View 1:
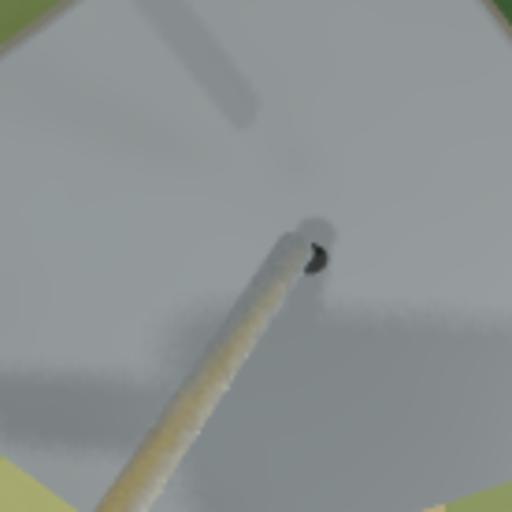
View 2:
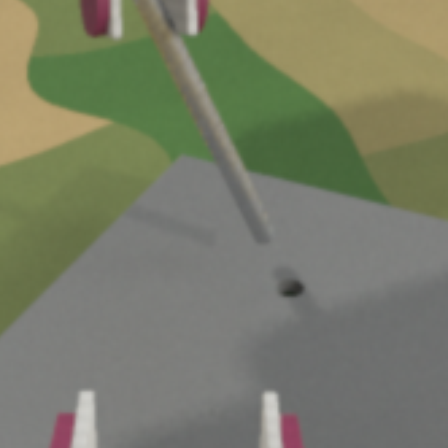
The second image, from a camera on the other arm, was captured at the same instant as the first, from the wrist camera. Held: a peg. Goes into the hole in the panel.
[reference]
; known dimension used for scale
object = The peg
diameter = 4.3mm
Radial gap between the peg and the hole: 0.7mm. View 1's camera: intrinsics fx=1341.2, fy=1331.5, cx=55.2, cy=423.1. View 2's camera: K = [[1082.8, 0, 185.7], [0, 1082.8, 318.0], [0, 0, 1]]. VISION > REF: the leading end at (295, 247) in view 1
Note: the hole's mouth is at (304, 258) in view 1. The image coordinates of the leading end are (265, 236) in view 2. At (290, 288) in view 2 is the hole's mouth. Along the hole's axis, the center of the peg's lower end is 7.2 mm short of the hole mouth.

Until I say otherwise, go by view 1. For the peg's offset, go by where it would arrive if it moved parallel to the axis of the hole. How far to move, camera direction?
9 mm away from the camera.
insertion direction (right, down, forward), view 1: [0.16, -0.78, 0.61]
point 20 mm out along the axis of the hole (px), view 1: (296, 382)
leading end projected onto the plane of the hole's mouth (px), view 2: (265, 265)
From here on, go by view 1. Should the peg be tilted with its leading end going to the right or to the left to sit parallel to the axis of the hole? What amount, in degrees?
left, 20°
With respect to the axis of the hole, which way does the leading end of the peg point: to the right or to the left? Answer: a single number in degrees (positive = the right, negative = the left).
+20
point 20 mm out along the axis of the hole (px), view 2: (290, 202)
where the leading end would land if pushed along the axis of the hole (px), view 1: (298, 205)
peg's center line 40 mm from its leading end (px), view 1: (131, 494)
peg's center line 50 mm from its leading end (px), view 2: (161, 27)
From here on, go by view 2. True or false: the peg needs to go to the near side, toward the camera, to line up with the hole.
True
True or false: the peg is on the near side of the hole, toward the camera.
False
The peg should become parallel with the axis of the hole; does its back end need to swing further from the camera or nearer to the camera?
further
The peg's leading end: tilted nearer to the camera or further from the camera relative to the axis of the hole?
further
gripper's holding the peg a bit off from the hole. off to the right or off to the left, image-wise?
to the left
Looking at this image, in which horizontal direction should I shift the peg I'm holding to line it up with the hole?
To the right.
